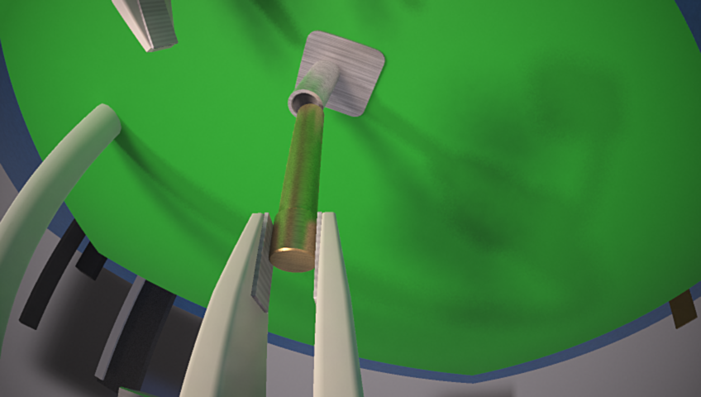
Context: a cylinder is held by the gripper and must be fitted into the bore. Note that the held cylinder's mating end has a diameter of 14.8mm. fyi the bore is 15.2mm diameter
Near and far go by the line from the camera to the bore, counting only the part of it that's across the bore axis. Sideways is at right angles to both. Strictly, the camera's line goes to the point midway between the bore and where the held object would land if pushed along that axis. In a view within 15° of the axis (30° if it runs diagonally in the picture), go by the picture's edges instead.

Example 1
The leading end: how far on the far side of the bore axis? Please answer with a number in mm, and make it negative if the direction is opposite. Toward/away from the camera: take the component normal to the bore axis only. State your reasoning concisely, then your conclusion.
Leading end at [310, 114], bore at [305, 105]
Gap along the axis ≈ 2.4 mm
Pushed straight in, it lands at [312, 112]
Its miss has a component of 2.2 px to the far side
Scale that way ≈ 1.5 px/mm
Offset = 2.2 / 1.5 = 1.5 mm
Final answer: +1.5
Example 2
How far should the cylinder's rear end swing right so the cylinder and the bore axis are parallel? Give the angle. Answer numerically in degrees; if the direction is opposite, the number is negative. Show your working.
Leading end at [310, 114]
50 mm back along its center line: [301, 179]
If it were straight, that would be at [279, 175]
The difference has a component of 21.7 px right
At about 2.38 px/mm, that's 21.7 / 2.38 = 9.1 mm
Its rear end leans asin(9.1 / 50) = 10° that way, so its leading end points left
Final answer: -10
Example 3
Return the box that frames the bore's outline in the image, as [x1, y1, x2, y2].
[292, 93, 318, 117]
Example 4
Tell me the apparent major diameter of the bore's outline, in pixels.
27
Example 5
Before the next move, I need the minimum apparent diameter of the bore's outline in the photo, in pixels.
23
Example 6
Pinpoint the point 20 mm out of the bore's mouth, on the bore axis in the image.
[293, 125]
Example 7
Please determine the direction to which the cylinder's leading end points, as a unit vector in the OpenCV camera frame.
[-0.03, -0.77, 0.64]
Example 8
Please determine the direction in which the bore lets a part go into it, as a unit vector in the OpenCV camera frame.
[0.17, -0.74, 0.65]
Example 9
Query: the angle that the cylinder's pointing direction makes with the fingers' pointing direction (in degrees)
0
